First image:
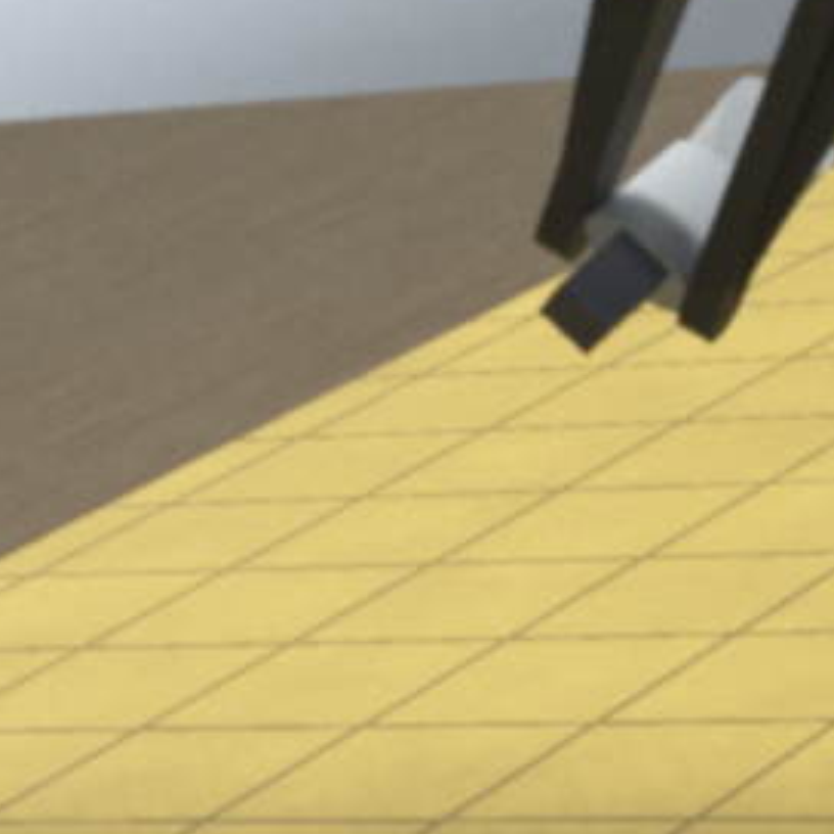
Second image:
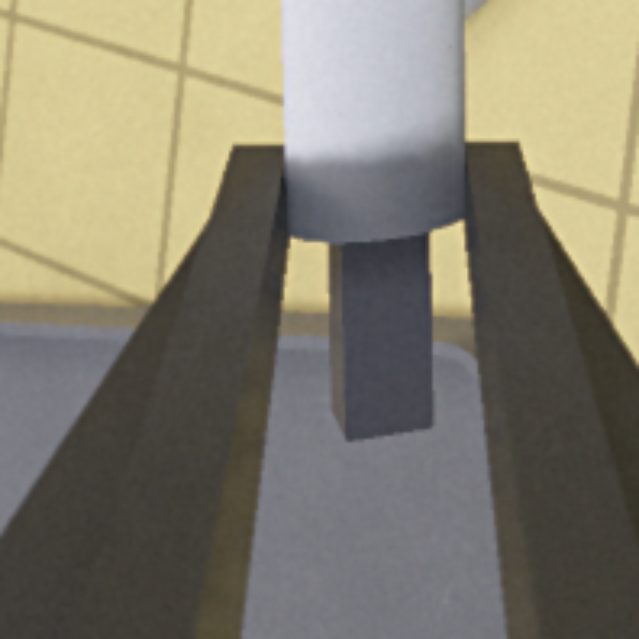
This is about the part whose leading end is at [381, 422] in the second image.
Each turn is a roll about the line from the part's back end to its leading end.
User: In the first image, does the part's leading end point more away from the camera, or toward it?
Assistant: toward
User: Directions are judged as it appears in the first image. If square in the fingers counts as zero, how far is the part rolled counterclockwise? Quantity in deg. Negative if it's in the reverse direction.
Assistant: -16
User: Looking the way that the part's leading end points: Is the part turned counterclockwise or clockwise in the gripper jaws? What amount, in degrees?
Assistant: counterclockwise, 16°
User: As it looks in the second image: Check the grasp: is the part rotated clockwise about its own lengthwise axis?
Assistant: no
